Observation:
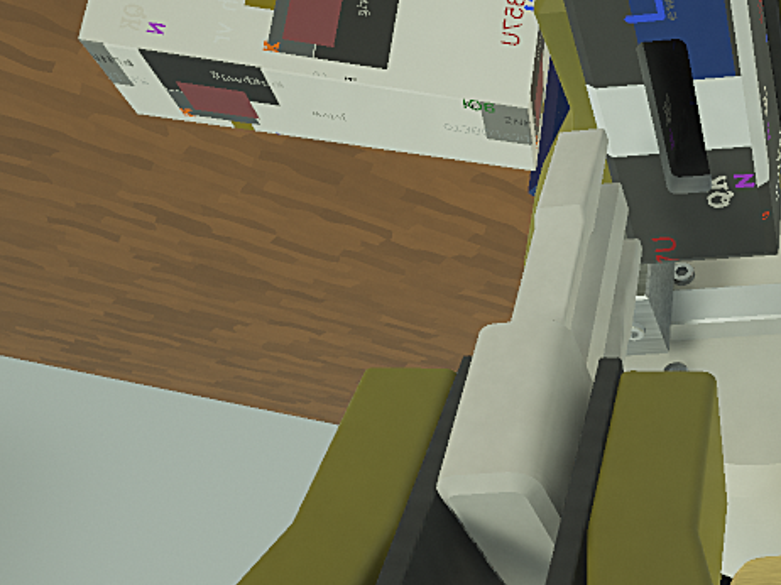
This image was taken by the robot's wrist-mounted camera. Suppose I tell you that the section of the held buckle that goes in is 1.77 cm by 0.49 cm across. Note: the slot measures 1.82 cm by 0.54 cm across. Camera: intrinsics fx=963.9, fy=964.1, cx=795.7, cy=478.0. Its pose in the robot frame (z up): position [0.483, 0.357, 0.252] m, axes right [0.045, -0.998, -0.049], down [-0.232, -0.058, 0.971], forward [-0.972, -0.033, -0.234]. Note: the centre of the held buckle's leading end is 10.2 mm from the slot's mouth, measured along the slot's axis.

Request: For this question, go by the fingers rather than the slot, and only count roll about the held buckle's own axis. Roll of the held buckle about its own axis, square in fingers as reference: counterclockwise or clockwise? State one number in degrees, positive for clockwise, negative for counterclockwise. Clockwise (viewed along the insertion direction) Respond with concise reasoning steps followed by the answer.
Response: Across its tip, its midline runs from (581, 197) to (625, 193)
Square in the fingers, that would run from (580, 195) to (625, 195)
So it's rolled about 6° counterclockwise
=> -6
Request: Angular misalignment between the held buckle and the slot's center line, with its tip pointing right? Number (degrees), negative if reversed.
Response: -3
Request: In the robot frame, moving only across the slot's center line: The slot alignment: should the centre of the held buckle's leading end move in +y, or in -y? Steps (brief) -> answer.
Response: Move right ≈ 5.8 mm, along [-0.23, -0.96, 0.13]
Move away from the camera ≈ -5.3 mm, along [-0.85, 0.27, 0.45]
y: 5.8 × -0.96 + -5.3 × 0.27 = -7.0 mm
=> -y
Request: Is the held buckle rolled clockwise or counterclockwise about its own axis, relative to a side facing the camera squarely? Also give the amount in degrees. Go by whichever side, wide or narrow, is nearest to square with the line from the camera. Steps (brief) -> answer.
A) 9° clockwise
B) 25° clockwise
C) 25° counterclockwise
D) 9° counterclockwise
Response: Across its tip, its midline runs from (581, 197) to (625, 193)
Square to the camera, that would run from (580, 189) to (625, 201)
So it's rolled about 25° counterclockwise
=> C
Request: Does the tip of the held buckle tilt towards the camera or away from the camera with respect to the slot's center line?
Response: Towards
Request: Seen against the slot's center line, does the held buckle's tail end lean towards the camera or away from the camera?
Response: Away
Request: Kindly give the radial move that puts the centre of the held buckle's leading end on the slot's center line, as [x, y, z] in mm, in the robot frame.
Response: [3.1, -7.0, -1.7]
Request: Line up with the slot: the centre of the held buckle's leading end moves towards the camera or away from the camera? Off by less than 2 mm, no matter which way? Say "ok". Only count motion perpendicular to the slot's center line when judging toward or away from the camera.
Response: Towards
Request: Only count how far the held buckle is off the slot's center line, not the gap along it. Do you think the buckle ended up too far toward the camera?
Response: No
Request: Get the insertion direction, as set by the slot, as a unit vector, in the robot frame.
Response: [-0.47, 0.00, -0.88]
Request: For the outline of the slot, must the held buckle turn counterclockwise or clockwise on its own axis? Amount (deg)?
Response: 1° clockwise
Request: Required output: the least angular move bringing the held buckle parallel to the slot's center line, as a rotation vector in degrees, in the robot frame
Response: [-1, 5, 1]
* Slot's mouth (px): (676, 121)
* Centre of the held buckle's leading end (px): (602, 195)
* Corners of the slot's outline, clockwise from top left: (634, 42), (685, 37), (713, 191), (668, 194)
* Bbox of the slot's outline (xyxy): [634, 37, 713, 194]
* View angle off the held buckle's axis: 39°
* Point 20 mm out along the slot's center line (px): (655, 223)
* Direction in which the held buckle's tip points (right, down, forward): [0.01, -0.80, 0.59]
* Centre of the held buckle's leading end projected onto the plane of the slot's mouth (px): (616, 146)
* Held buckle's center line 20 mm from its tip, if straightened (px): (570, 312)
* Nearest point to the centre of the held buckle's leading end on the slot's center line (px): (666, 169)
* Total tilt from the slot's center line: 5°
